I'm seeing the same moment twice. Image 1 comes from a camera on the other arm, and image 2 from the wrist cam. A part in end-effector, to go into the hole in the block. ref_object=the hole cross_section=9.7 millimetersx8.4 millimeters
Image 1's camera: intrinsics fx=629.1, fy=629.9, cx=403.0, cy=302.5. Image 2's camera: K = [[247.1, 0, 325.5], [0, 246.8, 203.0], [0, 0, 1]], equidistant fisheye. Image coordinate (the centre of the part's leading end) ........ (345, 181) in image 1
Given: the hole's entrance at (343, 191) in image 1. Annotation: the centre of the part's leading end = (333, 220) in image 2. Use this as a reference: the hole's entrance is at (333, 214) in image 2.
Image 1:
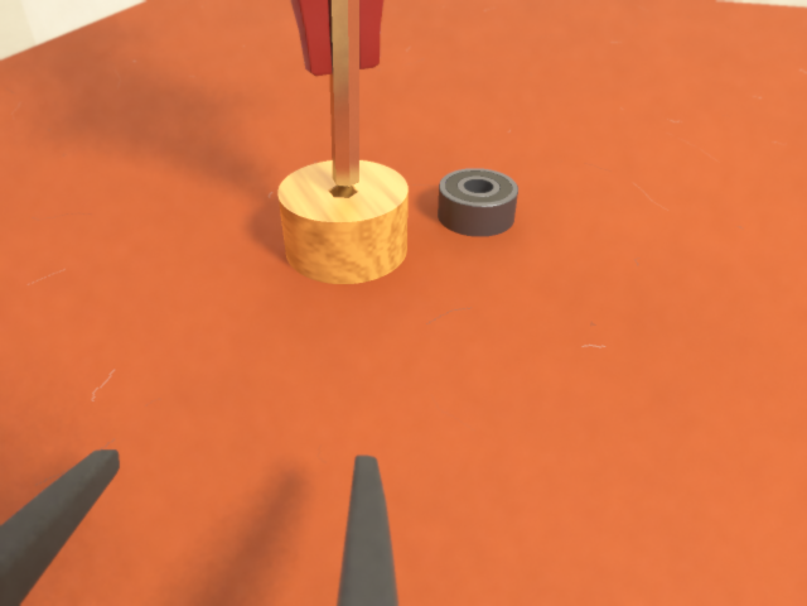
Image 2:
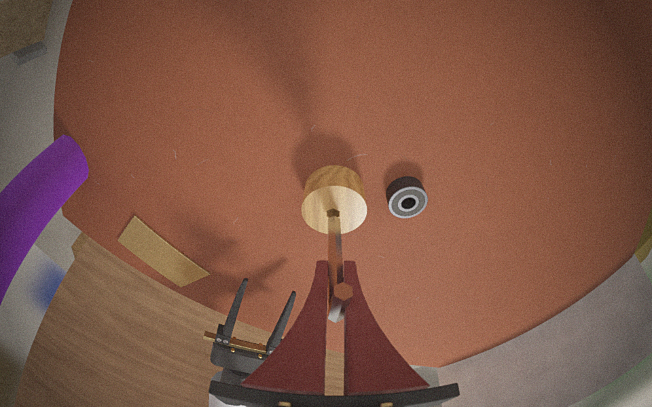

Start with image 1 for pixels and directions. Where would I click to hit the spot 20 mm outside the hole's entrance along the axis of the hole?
(339, 134)
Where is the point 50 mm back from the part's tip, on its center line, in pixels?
(343, 22)
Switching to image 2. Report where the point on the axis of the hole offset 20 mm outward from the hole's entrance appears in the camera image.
(332, 236)
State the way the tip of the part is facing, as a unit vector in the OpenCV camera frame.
[0.00, -0.67, 0.75]
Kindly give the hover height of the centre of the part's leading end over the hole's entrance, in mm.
4.2 mm
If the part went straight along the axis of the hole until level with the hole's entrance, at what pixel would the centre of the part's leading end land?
(333, 215)
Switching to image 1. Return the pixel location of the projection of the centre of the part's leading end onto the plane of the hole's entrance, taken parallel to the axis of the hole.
(346, 192)
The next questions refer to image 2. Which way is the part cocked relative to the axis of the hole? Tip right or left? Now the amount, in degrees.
left, 2°
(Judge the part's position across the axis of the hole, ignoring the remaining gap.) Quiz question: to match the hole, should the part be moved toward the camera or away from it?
Toward it
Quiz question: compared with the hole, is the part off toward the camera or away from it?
Away from it
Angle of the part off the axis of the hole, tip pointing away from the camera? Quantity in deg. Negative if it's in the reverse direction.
-2
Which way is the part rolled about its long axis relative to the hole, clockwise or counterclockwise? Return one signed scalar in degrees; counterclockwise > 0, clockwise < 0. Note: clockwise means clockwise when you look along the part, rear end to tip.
-6
